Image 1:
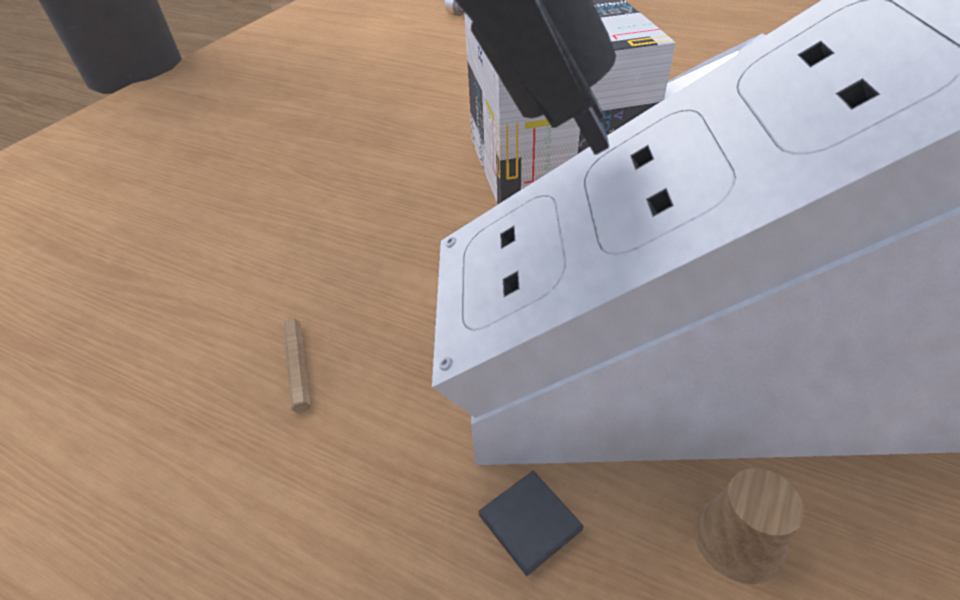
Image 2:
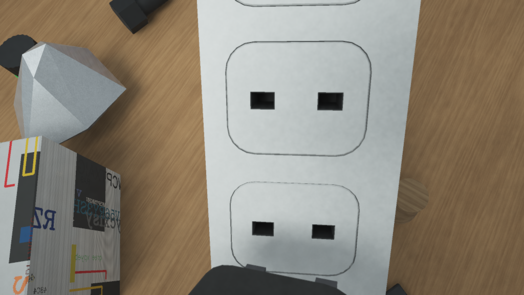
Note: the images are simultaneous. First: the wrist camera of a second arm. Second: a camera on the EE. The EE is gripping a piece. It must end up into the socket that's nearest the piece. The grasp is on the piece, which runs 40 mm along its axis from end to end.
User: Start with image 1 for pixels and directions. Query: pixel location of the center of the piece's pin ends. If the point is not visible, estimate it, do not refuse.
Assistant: [599, 132]
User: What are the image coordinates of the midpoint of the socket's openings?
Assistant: [650, 178]
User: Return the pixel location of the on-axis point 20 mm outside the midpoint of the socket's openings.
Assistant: [615, 125]
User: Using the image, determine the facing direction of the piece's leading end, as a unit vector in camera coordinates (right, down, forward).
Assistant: [0.56, 0.71, 0.43]
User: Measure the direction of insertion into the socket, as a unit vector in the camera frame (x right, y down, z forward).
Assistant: [0.62, 0.55, 0.57]
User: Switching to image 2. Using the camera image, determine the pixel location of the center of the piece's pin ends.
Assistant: [290, 277]
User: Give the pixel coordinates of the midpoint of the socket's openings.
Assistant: [292, 230]
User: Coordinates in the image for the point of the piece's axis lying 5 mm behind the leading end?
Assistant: [286, 286]
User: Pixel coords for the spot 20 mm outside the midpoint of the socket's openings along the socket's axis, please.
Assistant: [291, 264]
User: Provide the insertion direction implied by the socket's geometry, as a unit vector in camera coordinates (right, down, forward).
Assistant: [0.11, -0.27, 0.96]
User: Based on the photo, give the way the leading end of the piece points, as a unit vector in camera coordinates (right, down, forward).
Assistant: [0.31, -0.21, 0.93]
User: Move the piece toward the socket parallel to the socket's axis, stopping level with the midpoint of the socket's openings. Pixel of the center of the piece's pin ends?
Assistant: [291, 240]
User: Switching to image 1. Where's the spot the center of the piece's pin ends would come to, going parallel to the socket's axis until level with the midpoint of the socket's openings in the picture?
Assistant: [635, 186]
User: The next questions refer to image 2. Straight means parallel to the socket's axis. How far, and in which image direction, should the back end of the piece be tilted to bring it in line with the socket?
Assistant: 12° to the right
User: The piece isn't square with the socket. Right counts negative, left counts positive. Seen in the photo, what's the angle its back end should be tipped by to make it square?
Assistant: -12°
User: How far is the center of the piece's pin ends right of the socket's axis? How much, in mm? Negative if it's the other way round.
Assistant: -0.2
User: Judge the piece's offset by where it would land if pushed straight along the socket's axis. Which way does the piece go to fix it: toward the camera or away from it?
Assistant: Toward the camera, 4.3 mm.
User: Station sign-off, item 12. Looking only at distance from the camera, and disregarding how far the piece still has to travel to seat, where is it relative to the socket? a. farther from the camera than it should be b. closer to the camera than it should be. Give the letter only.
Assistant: a
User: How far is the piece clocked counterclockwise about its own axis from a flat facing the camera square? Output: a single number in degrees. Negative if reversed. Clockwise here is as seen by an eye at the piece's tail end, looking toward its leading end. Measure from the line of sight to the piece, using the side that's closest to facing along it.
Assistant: 17
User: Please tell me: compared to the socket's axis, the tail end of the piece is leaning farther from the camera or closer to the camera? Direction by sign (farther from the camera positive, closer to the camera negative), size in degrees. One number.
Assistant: -3
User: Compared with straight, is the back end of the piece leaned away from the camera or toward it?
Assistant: Toward the camera
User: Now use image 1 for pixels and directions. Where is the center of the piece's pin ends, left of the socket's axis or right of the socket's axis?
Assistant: left
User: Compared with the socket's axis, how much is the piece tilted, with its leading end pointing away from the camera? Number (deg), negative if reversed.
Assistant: -11
